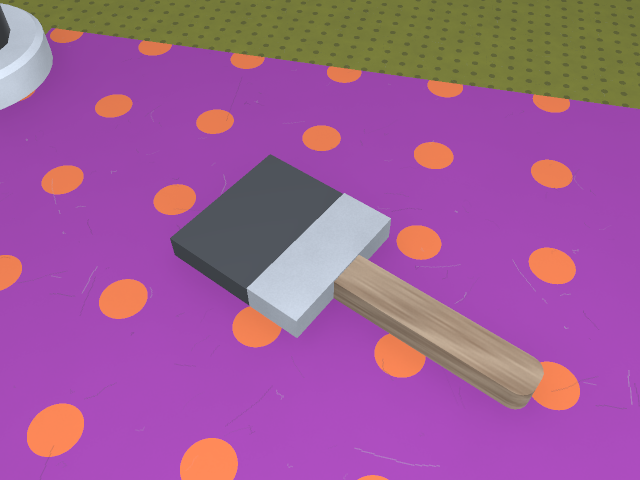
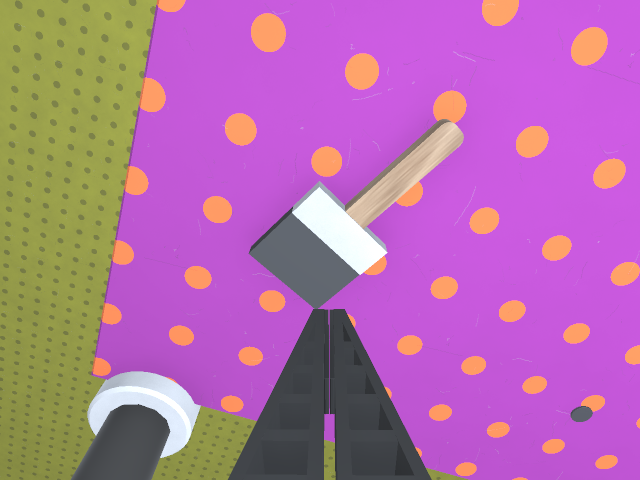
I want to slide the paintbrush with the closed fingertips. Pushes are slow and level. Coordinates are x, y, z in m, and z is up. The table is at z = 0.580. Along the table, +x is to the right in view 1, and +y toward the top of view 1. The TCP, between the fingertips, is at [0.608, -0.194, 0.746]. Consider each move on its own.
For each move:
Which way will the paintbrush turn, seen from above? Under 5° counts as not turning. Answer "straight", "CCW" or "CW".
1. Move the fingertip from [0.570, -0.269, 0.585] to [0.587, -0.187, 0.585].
CCW
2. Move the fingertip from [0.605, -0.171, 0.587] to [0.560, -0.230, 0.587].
CW
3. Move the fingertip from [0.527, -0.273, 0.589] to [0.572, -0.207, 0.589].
straight
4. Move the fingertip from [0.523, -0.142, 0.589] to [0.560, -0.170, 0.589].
CW
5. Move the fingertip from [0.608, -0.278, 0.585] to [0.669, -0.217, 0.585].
CCW
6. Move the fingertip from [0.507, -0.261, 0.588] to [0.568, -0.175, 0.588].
CW
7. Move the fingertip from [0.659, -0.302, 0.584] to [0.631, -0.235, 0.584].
CCW
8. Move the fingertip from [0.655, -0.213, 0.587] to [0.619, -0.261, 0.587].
CW
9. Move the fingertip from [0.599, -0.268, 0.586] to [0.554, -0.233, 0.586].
CW
